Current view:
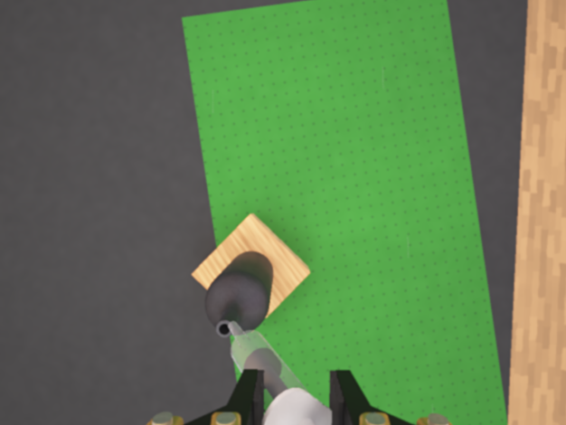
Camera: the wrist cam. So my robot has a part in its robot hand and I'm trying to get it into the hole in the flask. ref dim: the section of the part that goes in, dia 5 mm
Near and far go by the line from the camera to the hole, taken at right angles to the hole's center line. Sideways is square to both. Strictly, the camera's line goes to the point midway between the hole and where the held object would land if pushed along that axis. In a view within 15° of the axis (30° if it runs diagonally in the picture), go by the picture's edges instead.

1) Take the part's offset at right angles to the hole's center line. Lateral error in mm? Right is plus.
2.7 mm
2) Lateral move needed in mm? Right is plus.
-2.7 mm
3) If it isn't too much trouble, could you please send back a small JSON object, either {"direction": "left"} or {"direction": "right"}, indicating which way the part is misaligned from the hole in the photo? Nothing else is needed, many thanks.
{"direction": "right"}
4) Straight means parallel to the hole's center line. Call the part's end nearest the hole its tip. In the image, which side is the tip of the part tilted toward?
Left
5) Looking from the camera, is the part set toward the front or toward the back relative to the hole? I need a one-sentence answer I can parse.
It is set toward the front.
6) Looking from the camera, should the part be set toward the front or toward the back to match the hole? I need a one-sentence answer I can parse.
It should be set toward the back.
